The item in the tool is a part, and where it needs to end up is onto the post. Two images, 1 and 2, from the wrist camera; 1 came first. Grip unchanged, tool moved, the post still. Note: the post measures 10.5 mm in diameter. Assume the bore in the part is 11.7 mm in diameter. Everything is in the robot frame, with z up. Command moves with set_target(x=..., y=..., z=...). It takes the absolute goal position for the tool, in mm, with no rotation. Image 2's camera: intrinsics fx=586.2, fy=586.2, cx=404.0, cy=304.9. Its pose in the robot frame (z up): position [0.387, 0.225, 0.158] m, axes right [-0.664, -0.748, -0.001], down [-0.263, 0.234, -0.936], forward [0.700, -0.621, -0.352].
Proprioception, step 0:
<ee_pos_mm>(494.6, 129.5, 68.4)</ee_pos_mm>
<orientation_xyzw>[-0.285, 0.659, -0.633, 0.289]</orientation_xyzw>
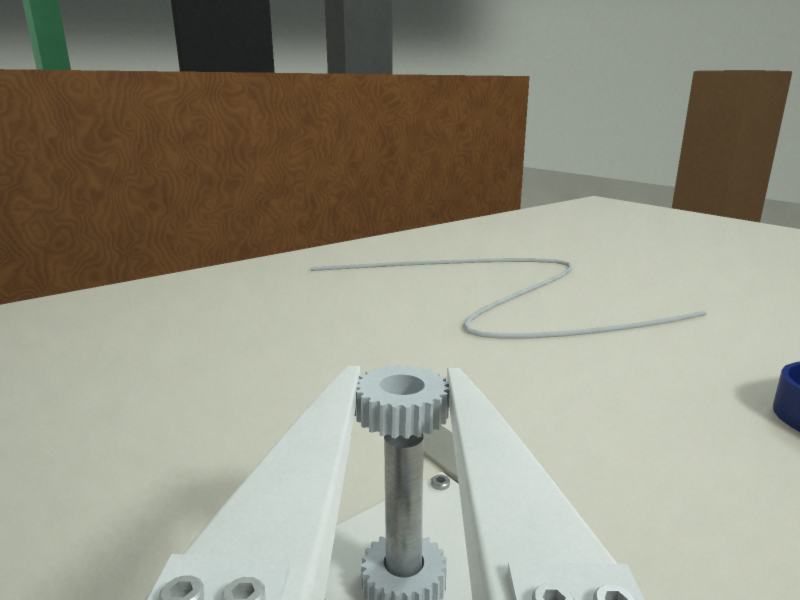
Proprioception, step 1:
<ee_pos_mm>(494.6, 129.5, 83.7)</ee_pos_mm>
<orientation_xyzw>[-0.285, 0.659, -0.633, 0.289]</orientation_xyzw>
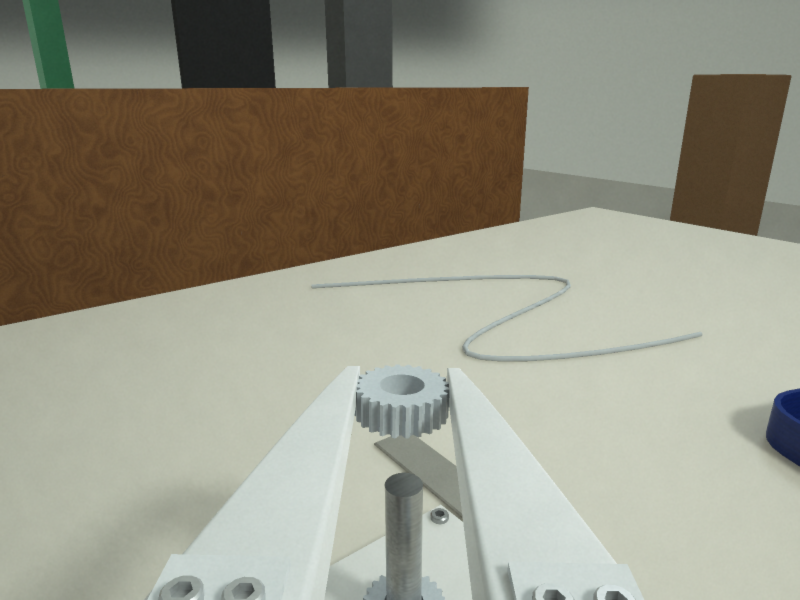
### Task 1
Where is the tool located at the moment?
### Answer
(494.6, 129.5, 83.7)
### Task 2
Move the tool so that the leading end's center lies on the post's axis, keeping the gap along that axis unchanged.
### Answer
set_target(x=492.4, y=130.7, z=83.7)
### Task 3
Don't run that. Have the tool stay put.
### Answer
set_target(x=494.6, y=129.5, z=83.7)
